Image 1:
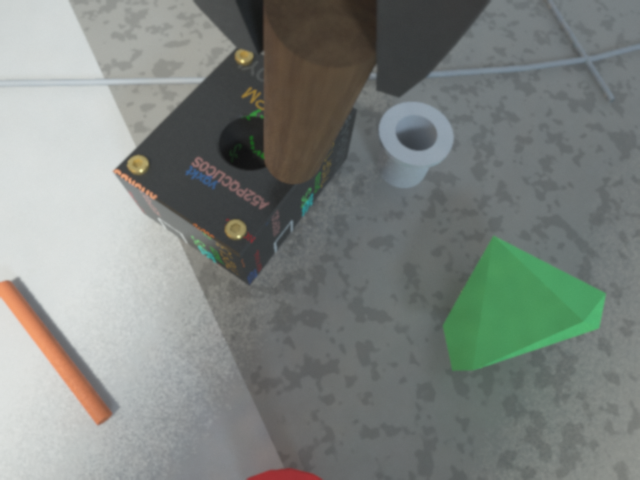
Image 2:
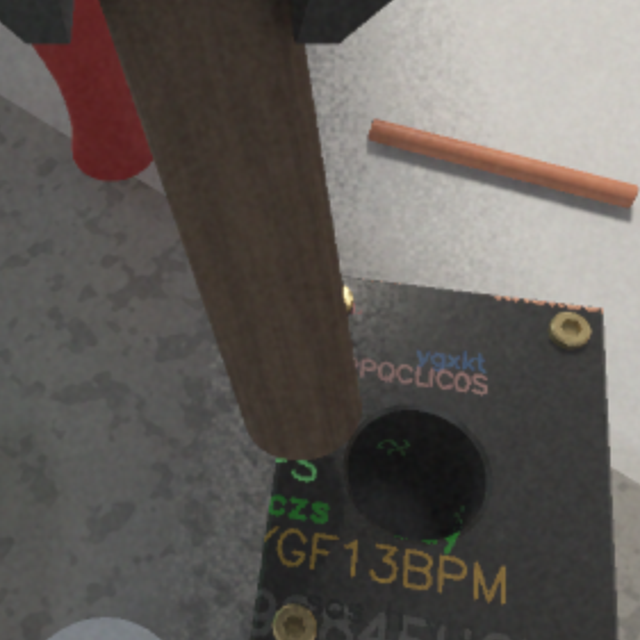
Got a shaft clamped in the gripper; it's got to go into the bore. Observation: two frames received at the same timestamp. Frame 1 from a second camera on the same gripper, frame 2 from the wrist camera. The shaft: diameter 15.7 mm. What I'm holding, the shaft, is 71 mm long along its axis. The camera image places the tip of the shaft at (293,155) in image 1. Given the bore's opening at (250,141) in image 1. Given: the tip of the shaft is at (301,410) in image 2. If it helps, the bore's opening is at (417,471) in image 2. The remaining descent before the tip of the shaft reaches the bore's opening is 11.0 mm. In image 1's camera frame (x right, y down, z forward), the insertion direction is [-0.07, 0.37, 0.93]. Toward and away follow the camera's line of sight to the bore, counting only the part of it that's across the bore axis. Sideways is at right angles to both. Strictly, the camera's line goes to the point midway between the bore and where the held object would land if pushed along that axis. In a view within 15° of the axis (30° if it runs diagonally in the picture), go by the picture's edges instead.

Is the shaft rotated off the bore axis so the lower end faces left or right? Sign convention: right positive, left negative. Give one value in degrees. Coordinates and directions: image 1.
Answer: -2
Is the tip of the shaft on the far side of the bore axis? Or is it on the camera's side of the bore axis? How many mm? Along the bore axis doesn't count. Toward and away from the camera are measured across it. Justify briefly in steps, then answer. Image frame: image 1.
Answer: Image 1: lower end at (293,155), bore at (250,141)
Image 2: lower end at (301,410), bore at (417,471)
Let g be the gap along the axis, d the offset away from image 1's camera, and s the offset to the right in image 1
s ≈ 11.7 mm
In image 1 it looks -5.1 mm out along the axis: 0.55 g + 0.83 d - 0.06 s = -5.1
In image 2 it looks -0.8 mm out along the axis: 0.36 g - 0.4 d - 0.84 s = -0.8
Solving: g = 11.1 mm, d = -12.6 mm
Answer: 12.6 mm to the camera's side
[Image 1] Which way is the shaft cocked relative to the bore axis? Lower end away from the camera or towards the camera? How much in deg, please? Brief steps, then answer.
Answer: If it were straight, the shaft would be seen about 32° from end-on
It's seen about 15° from end-on
Its rear end leans 32 - 15 = 17° towards the camera, so its lower end points away from the camera
Answer: 17° away
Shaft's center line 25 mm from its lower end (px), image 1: (300,126)
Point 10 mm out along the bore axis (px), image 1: (247,121)
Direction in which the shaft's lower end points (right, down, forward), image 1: [-0.13, 0.07, 0.99]
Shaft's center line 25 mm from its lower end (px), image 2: (269,280)
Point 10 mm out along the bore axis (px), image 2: (431,448)
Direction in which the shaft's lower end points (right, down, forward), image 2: [0.26, 0.65, 0.71]
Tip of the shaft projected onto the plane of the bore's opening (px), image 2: (297,438)
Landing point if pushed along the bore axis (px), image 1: (293,175)
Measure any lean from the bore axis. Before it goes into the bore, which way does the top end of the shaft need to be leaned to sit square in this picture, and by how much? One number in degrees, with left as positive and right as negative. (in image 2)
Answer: -15°
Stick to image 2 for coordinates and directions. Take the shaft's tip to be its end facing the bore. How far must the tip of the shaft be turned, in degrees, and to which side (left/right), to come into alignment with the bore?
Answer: 15 degrees, left
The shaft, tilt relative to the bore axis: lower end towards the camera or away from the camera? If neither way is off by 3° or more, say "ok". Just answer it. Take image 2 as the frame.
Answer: Towards
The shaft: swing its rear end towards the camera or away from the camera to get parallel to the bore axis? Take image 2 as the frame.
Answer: Towards
